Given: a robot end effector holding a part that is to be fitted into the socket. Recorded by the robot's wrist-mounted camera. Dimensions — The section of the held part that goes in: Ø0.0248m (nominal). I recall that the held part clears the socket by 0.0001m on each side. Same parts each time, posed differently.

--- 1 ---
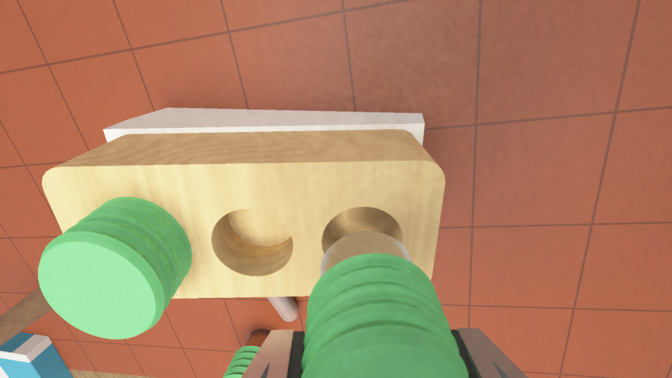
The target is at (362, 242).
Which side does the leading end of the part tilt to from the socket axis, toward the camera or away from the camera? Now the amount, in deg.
0.0°
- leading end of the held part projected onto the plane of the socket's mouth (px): (362, 242)

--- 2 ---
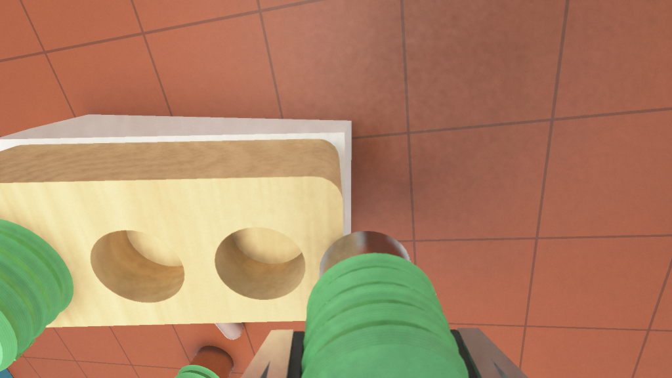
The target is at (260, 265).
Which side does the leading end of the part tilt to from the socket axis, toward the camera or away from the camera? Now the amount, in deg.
toward, 0.4°
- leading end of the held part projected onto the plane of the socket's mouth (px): (364, 263)

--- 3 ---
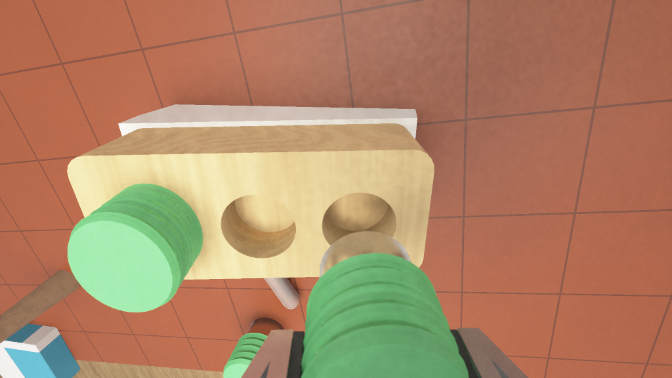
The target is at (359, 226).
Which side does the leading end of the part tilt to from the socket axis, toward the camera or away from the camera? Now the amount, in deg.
away, 0.1°
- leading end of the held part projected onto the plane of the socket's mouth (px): (358, 225)
